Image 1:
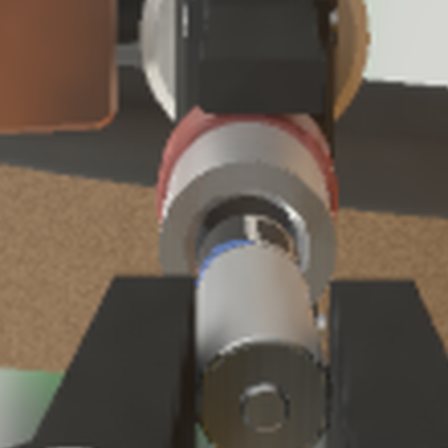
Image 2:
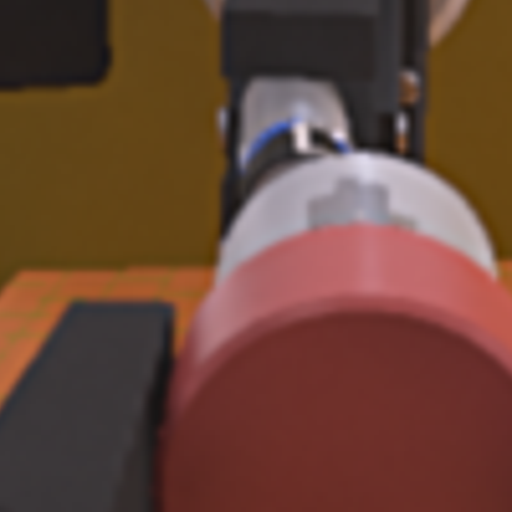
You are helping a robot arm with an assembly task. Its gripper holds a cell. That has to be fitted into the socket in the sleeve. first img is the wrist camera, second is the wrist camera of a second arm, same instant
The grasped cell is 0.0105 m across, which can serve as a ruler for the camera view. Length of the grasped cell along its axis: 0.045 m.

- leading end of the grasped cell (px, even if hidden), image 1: (248, 264)
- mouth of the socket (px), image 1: (247, 249)
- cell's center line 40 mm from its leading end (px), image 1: (262, 387)
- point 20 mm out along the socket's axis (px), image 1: (247, 302)
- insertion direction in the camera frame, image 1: [0.00, -0.40, 0.92]
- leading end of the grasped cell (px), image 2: (302, 214)
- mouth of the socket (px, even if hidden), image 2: (356, 291)
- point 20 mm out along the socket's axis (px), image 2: (354, 218)
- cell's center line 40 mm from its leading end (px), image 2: (292, 119)
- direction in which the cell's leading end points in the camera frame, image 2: [0.05, 0.39, -0.92]
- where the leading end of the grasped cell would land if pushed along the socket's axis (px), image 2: (297, 291)
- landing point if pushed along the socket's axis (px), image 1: (248, 212)
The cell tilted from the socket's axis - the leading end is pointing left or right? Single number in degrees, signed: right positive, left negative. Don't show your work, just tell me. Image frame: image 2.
2
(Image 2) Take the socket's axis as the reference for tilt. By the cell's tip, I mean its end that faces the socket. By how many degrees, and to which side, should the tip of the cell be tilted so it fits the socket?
2° to the left
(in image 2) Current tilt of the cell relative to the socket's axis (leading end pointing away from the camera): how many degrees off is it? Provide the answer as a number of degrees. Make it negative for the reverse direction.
-1
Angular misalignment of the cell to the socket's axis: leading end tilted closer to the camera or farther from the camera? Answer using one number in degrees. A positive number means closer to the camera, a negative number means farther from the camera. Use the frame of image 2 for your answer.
1
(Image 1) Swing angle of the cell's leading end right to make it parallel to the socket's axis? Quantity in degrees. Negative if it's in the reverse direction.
1
